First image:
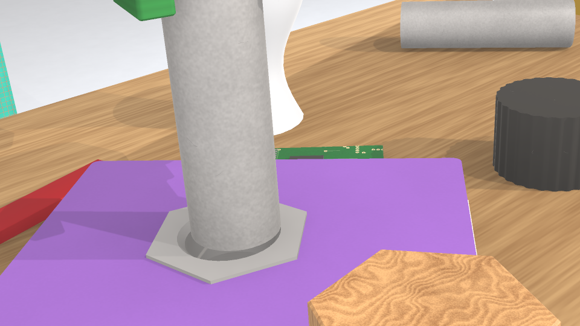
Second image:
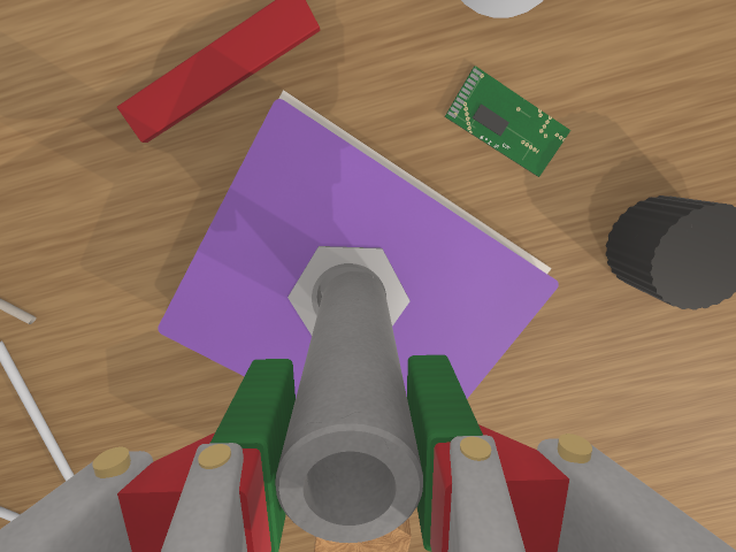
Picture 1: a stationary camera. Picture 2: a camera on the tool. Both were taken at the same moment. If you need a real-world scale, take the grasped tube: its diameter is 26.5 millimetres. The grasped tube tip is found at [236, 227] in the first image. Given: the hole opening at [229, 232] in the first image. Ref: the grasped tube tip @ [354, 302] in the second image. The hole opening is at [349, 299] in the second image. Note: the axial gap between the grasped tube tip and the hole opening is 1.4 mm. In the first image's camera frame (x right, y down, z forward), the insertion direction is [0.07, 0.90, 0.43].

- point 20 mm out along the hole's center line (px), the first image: [221, 171]
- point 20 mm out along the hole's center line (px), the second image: [347, 319]
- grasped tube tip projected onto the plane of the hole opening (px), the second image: [354, 301]
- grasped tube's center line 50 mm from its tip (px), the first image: [218, 65]
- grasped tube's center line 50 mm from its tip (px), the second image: [352, 365]
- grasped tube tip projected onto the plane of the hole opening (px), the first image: [236, 231]
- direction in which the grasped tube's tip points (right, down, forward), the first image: [0.06, 0.91, 0.41]
